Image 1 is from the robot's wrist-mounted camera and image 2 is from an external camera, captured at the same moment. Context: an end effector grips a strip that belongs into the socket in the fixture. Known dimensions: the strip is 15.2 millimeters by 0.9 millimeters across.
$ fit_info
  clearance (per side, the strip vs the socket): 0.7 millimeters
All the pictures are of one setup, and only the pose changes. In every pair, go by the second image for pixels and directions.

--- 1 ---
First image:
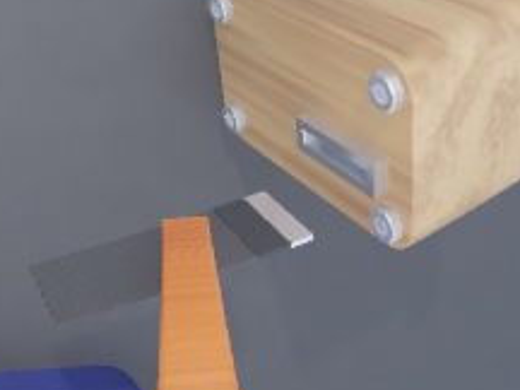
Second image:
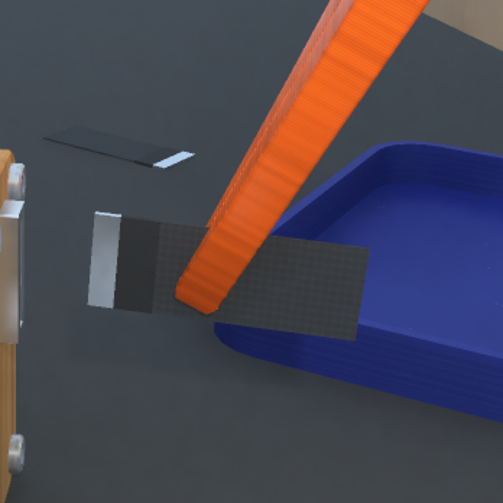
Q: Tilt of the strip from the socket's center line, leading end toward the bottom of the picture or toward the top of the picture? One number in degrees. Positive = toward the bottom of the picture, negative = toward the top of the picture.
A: -4
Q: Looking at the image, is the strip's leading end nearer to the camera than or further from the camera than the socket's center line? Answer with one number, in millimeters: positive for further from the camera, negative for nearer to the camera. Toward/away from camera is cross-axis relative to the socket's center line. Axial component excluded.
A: 6.2
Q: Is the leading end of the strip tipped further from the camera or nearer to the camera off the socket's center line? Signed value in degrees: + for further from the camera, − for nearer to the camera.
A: 3
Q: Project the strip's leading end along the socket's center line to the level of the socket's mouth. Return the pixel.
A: (28,255)

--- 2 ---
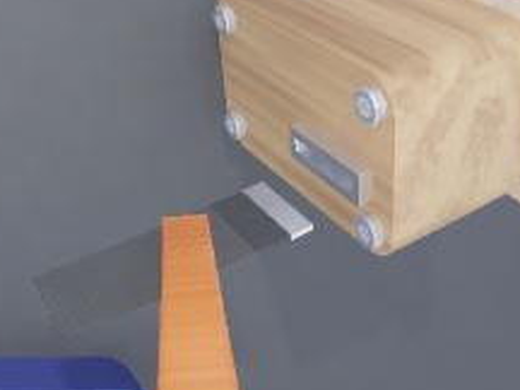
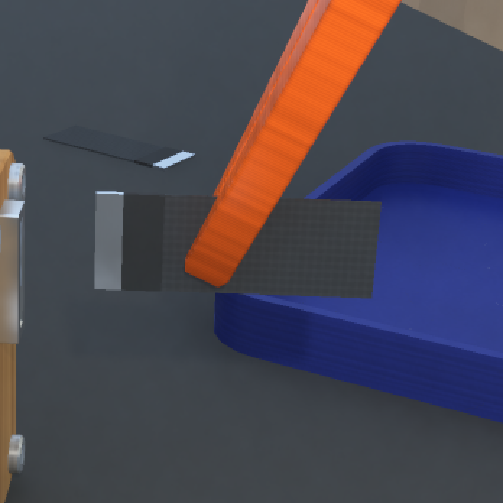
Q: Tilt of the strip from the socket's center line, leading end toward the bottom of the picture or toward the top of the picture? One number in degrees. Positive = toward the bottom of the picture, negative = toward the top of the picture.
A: 1
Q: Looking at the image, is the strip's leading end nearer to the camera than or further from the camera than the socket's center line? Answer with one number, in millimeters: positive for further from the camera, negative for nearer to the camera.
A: -1.9
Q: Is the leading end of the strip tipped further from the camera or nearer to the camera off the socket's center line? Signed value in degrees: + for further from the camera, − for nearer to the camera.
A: -2
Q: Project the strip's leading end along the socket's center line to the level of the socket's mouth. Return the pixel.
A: (22,236)

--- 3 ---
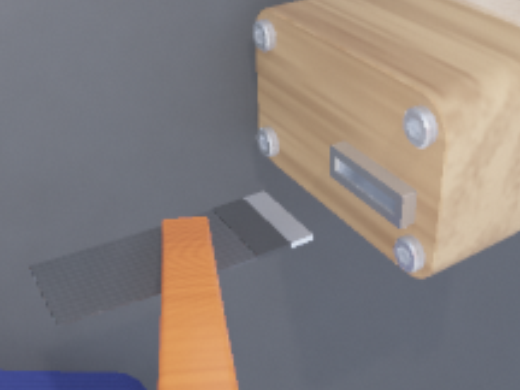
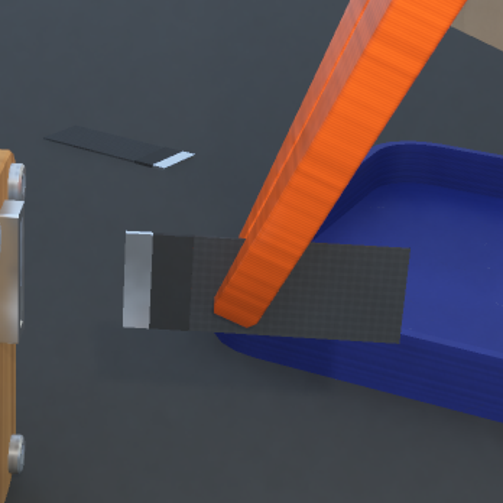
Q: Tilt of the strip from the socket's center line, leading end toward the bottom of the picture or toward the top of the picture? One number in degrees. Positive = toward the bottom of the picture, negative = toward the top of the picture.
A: 0
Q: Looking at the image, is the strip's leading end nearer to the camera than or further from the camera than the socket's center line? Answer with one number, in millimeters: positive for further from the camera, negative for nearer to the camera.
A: 0.0
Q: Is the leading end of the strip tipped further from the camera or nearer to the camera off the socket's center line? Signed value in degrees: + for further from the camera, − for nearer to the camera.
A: 0
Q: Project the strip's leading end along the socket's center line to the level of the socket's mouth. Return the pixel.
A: (21,273)

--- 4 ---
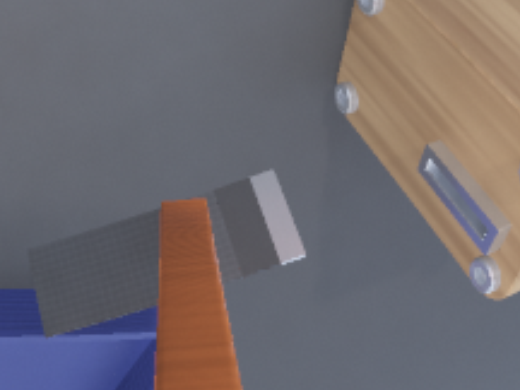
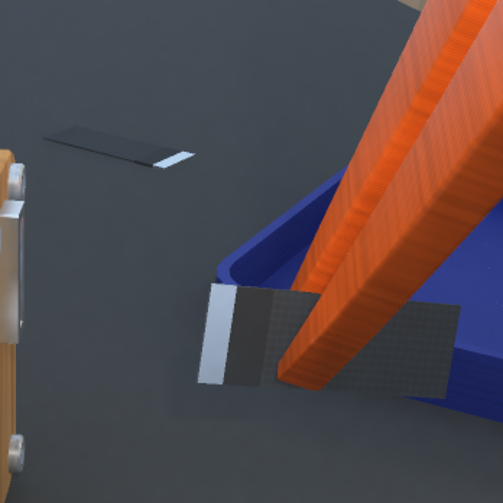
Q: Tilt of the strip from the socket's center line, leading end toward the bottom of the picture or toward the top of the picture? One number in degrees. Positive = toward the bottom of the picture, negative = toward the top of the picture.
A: -1
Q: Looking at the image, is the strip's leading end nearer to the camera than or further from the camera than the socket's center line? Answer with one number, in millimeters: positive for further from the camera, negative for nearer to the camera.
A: 3.0
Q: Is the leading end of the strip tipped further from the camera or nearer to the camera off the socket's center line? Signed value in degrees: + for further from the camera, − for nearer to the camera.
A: -19
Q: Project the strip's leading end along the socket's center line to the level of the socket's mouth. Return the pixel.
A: (21,321)

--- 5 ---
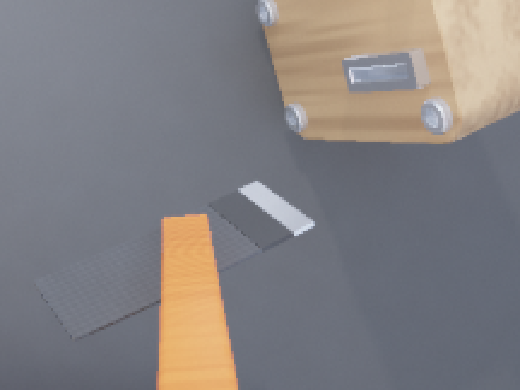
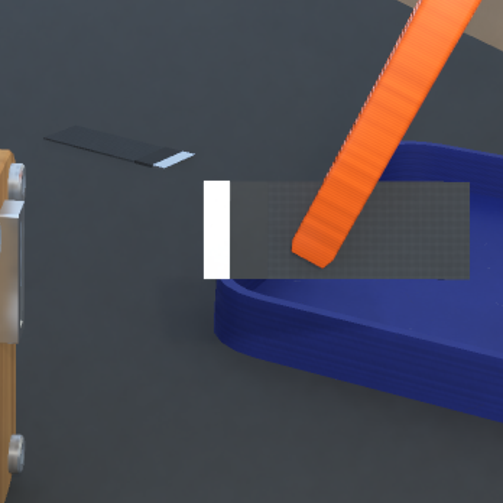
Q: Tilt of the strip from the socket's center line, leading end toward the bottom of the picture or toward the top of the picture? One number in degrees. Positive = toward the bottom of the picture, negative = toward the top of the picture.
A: 3
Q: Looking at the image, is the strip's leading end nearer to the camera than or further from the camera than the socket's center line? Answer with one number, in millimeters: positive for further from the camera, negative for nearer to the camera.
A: 12.0
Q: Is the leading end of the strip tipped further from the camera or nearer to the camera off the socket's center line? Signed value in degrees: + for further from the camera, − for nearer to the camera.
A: -2
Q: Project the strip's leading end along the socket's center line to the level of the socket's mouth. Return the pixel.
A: (34,220)

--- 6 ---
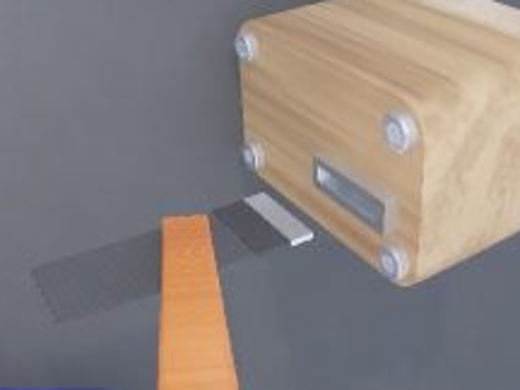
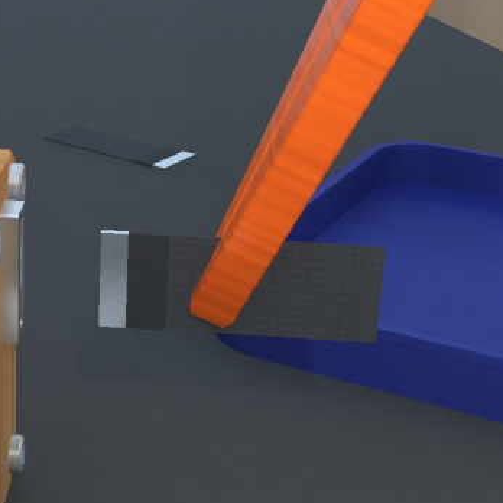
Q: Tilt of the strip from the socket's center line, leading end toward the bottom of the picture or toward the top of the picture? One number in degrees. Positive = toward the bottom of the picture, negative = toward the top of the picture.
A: 0
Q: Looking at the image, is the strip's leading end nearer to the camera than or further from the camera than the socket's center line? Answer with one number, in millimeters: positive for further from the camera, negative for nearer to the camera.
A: -0.4
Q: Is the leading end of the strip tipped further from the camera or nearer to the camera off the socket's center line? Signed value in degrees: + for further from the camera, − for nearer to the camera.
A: 0
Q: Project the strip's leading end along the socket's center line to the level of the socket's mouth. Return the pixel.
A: (21,274)
